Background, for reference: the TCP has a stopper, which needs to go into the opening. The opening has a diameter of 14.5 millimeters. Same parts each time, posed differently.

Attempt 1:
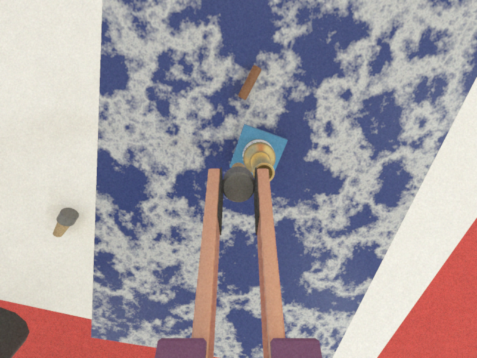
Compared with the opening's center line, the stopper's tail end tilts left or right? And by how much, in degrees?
0°
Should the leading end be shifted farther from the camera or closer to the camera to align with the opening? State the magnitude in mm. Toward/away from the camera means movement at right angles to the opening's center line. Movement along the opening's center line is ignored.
Farther, 14.5 mm
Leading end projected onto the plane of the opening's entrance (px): (238, 160)

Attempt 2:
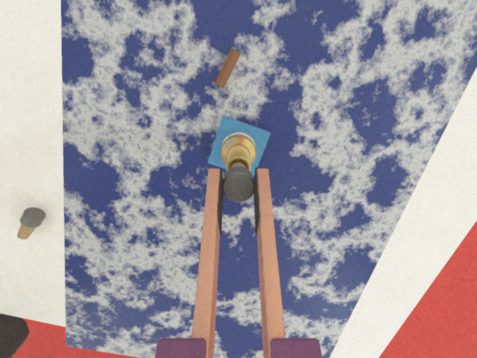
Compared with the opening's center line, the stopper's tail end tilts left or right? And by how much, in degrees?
0°
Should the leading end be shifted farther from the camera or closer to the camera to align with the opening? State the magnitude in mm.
0.0 mm
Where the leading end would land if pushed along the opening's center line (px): (238, 168)

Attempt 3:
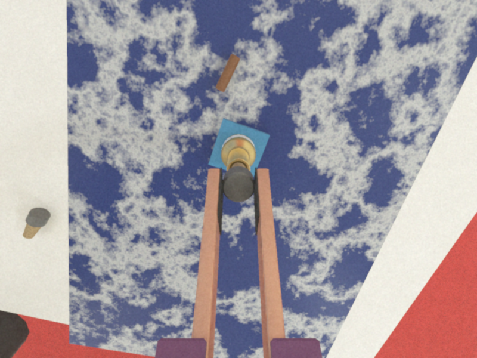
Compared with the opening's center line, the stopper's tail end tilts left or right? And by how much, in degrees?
0°
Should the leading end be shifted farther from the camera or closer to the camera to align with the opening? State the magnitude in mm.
Farther, 3.4 mm
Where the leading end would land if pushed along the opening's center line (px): (238, 165)

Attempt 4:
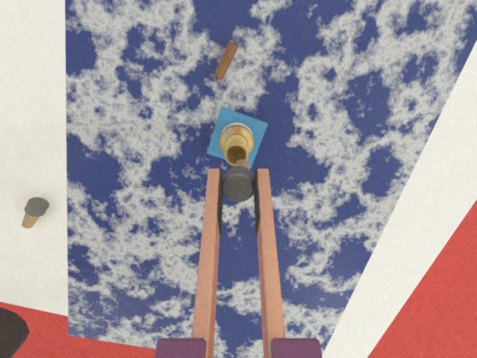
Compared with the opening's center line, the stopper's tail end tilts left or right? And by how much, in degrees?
Left, 5°
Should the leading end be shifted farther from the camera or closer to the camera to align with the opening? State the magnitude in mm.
Closer, 4.8 mm
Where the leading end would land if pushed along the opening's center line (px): (241, 161)

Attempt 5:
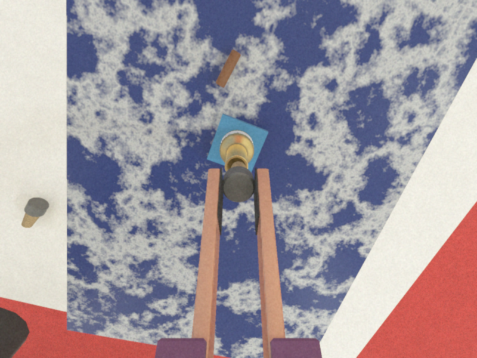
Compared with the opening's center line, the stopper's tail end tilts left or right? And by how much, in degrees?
0°
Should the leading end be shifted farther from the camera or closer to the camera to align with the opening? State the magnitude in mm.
Farther, 3.2 mm
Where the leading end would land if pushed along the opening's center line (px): (238, 162)

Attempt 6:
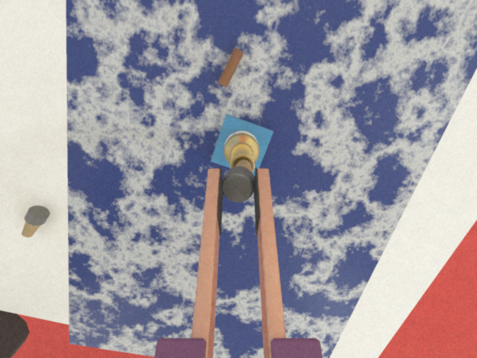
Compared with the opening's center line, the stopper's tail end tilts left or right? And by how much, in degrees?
Left, 8°
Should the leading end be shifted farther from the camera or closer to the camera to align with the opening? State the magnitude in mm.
Farther, 1.4 mm
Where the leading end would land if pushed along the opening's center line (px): (243, 164)

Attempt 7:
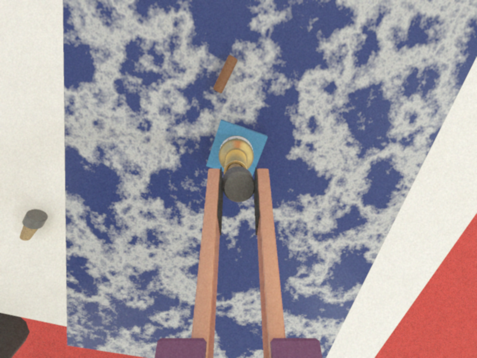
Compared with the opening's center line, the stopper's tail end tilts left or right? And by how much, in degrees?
Right, 5°
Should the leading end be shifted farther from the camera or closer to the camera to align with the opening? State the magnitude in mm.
Farther, 3.6 mm
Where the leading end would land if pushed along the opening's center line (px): (235, 167)

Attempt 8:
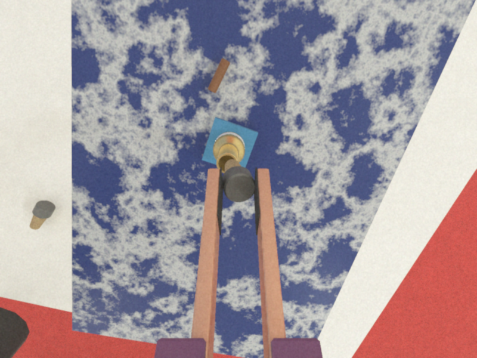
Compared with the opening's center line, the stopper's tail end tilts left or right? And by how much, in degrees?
Right, 10°
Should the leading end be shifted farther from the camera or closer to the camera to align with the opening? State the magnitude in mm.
Farther, 7.9 mm
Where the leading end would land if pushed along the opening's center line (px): (232, 155)
